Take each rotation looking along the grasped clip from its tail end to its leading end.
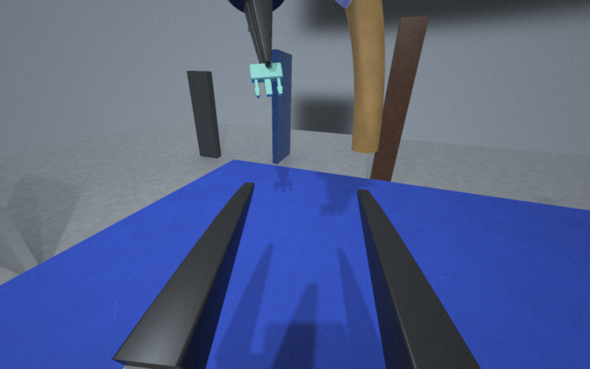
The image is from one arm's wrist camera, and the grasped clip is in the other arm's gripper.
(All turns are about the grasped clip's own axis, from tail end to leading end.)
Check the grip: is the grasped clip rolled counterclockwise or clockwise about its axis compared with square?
clockwise
